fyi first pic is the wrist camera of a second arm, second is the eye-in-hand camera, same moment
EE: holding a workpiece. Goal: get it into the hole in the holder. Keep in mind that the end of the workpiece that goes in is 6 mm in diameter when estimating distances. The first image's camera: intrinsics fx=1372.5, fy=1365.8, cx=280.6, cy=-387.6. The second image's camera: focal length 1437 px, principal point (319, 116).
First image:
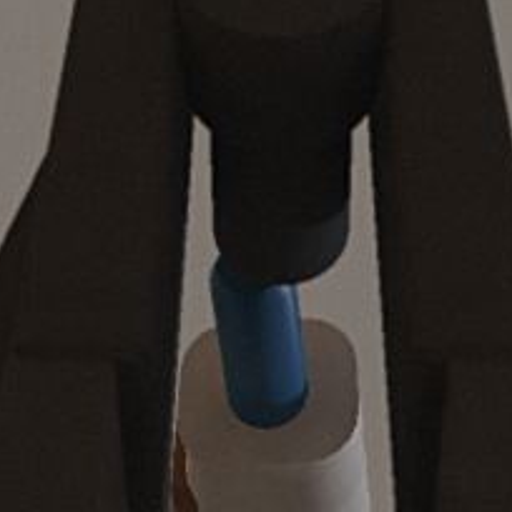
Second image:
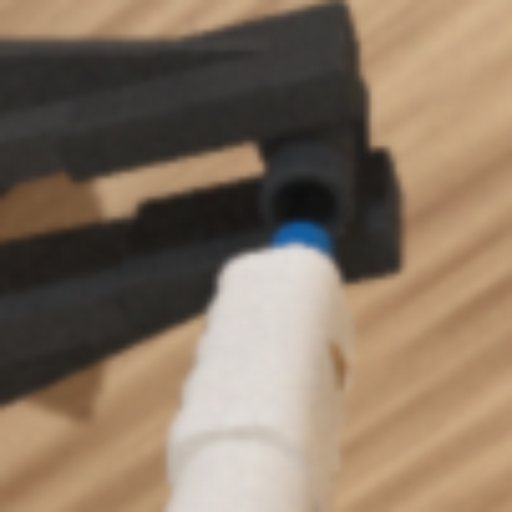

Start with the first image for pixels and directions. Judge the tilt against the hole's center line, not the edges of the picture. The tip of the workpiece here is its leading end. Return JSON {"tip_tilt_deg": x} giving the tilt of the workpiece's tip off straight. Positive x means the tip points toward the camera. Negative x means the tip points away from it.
{"tip_tilt_deg": -2}

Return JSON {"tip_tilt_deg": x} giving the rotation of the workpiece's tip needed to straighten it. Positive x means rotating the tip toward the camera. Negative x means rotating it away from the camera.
{"tip_tilt_deg": 2}

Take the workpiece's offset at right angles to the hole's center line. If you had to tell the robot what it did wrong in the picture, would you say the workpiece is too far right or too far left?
I'd say it's too far left.

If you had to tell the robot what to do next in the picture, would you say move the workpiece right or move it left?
I'd say move it right.

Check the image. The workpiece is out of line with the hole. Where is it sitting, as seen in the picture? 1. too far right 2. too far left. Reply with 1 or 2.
2

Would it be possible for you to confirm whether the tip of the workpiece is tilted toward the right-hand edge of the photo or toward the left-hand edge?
It is tilted toward the left-hand edge.

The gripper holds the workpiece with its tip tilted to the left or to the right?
The tip is tilted to the left.
